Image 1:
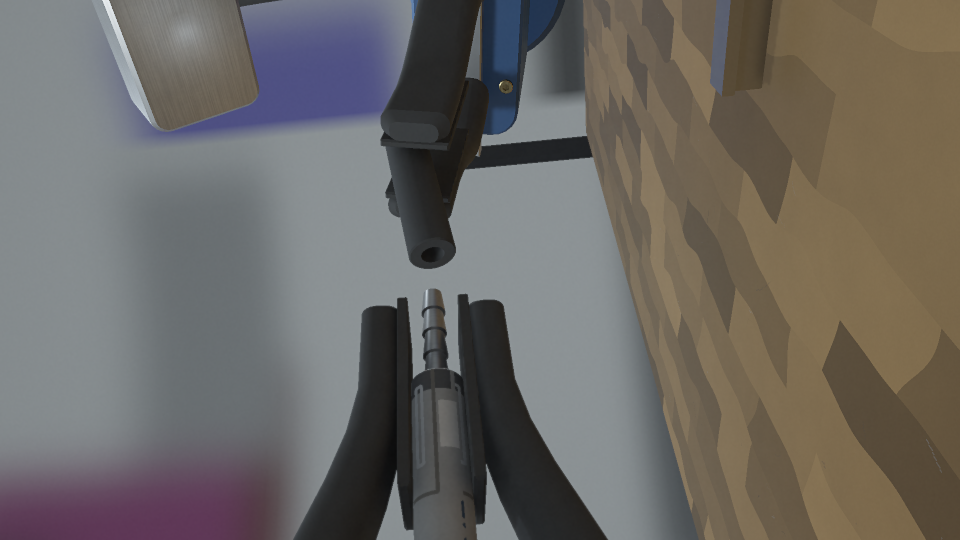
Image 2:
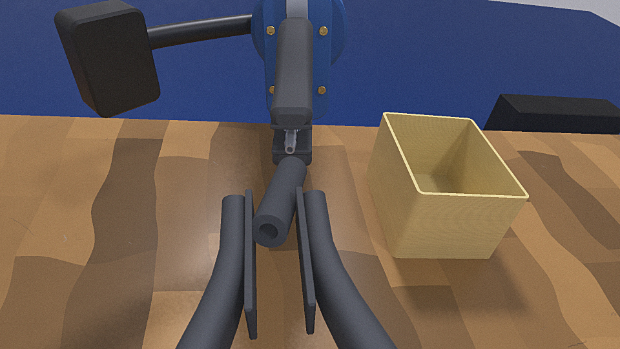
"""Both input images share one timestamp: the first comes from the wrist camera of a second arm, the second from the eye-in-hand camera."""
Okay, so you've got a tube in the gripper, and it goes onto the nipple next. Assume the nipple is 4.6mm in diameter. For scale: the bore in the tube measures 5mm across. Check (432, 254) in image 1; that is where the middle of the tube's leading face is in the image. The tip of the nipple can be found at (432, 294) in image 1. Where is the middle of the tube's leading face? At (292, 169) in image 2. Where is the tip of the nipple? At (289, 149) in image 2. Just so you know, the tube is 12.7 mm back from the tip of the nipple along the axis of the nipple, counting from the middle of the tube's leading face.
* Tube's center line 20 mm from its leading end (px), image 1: (416, 188)
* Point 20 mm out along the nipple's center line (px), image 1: (428, 227)
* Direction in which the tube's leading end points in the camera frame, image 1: [0.23, 0.78, -0.59]
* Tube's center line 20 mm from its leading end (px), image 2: (281, 197)
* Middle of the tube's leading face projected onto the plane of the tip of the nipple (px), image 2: (293, 150)
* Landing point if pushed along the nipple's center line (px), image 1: (435, 299)
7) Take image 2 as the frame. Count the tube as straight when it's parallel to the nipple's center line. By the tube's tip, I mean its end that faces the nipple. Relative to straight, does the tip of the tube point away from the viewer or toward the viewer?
away
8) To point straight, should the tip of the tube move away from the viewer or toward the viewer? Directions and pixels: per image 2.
toward
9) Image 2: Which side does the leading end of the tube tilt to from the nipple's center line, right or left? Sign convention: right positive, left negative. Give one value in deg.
+8
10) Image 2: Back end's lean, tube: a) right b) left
b
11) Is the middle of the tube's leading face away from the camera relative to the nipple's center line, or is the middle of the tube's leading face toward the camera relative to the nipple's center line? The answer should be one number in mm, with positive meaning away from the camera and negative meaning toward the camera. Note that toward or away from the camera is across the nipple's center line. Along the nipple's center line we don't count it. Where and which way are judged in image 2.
0
